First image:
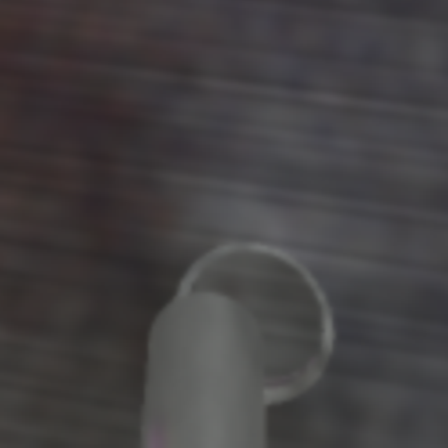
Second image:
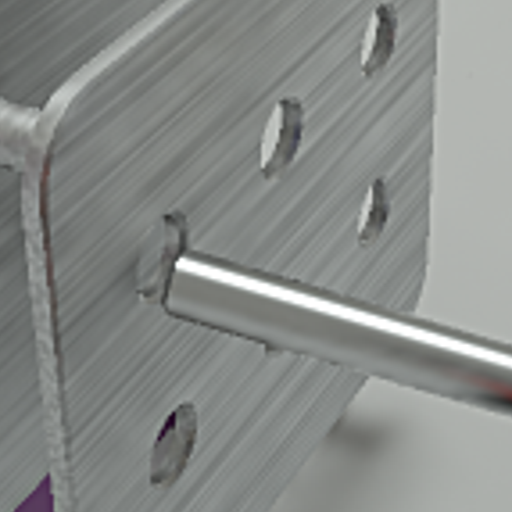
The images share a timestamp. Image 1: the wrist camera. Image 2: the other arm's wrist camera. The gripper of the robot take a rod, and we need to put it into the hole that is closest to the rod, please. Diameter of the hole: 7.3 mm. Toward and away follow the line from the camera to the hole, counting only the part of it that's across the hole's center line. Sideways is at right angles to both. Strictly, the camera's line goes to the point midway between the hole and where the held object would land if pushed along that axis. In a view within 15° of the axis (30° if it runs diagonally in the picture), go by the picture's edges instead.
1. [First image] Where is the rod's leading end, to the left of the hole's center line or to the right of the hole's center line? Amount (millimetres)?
1.7 mm left
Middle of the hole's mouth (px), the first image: [253, 323]
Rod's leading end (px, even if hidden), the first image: [206, 337]
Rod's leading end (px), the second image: [171, 279]
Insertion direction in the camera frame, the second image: [-0.92, -0.26, 0.28]
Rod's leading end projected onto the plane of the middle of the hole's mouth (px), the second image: [151, 273]
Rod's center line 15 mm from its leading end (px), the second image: [342, 330]
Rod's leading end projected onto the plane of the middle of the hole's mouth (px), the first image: [214, 323]
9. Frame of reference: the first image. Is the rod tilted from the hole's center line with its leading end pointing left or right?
Left
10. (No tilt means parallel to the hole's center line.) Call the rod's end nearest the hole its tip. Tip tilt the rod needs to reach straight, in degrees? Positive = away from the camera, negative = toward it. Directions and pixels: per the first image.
+4°
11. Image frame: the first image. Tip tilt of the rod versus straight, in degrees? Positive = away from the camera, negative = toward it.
-4°
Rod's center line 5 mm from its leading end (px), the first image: [204, 394]
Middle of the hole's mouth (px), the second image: [163, 257]
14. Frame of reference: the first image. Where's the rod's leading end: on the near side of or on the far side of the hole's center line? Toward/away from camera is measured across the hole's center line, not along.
Far side
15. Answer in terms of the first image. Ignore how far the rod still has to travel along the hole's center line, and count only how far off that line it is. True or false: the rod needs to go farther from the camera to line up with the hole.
False
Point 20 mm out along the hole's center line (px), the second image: [376, 322]
